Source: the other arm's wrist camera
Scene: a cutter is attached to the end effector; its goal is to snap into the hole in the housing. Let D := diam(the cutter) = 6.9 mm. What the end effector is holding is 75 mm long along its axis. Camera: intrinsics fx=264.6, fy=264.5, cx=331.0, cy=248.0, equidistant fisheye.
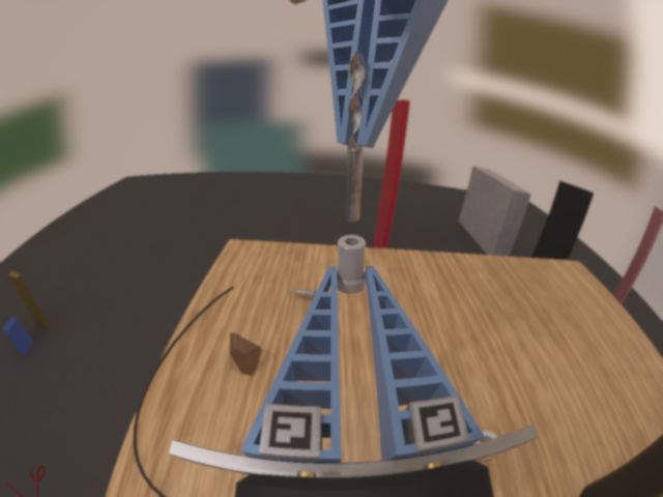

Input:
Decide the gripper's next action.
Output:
It's lined up and straight, so push it straight in.
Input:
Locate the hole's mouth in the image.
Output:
[351, 241]
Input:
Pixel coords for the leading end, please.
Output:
[352, 218]
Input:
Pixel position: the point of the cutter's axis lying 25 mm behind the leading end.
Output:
[354, 167]
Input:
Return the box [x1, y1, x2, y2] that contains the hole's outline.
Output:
[344, 237, 358, 245]
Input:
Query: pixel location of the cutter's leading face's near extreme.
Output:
[352, 221]
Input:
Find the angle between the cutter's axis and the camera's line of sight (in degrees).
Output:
64
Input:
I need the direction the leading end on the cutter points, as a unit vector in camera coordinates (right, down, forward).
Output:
[-0.01, 0.85, 0.53]
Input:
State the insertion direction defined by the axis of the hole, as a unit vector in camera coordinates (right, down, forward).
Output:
[0.01, 0.85, 0.53]
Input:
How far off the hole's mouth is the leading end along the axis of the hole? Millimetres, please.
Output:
12.7 mm
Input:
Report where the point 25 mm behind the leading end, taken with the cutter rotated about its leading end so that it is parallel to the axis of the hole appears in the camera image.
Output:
[353, 167]
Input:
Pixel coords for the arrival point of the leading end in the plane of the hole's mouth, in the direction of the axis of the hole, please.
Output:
[351, 241]
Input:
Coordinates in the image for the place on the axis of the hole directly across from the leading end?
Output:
[352, 218]
